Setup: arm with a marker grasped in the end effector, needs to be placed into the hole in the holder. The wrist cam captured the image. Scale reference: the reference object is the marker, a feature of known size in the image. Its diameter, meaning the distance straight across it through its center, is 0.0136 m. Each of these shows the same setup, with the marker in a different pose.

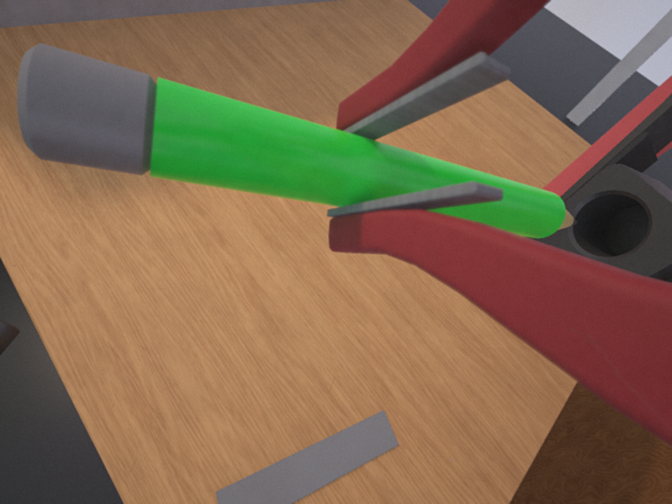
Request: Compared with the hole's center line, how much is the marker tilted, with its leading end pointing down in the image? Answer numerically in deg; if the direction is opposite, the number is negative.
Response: 0
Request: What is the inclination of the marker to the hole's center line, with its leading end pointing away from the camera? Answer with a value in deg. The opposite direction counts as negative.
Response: 0

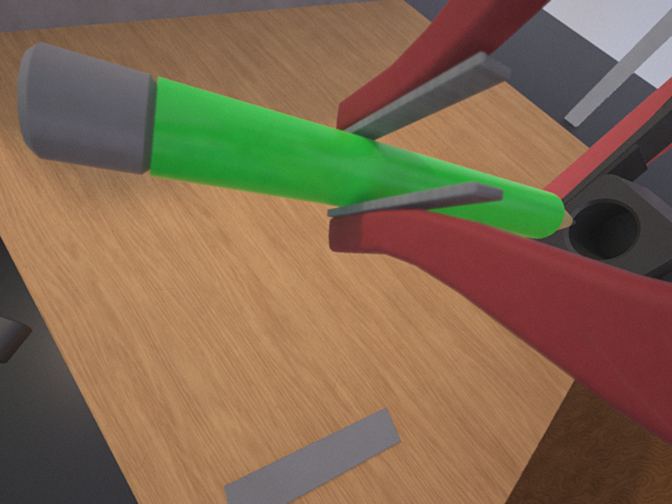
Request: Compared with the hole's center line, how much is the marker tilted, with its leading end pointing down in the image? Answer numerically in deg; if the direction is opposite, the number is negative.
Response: 0
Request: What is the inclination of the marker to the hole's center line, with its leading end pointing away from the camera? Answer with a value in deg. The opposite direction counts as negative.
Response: 0

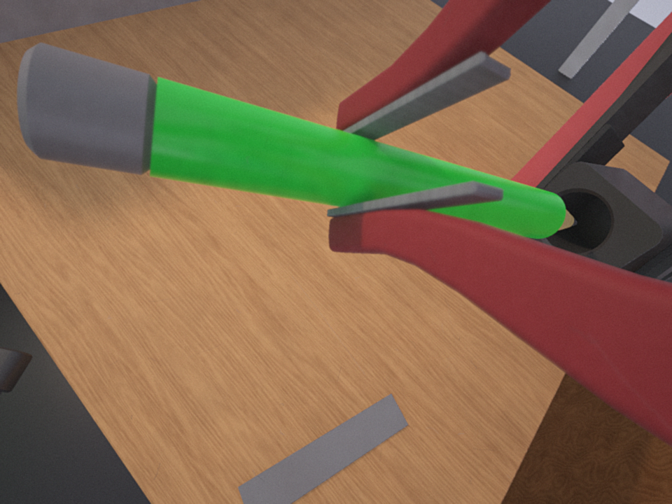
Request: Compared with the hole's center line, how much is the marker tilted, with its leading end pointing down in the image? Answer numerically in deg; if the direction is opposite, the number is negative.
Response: +7
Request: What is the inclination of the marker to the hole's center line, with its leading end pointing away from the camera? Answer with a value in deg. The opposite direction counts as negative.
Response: 0
